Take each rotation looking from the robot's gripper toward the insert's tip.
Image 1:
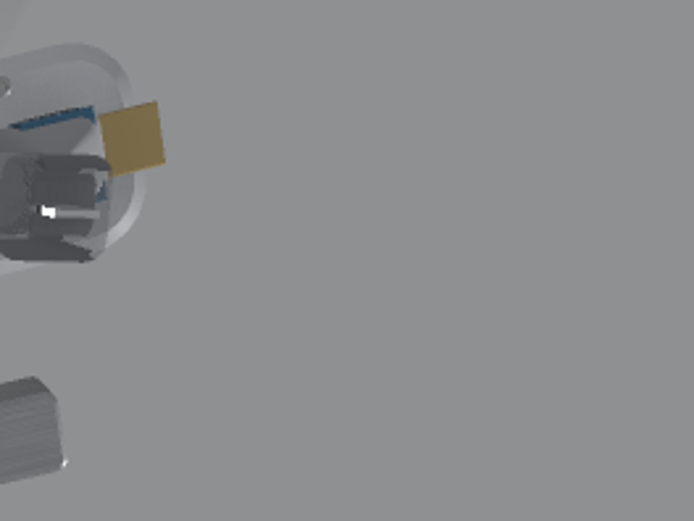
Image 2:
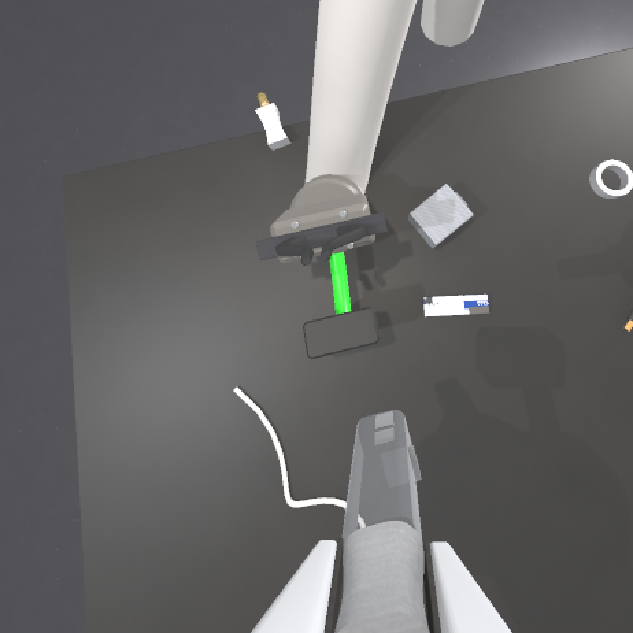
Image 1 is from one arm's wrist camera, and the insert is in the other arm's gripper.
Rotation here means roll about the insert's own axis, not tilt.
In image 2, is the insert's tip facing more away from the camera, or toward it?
Away

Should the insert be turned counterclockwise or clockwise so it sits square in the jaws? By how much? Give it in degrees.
15° clockwise

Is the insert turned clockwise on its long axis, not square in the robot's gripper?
No
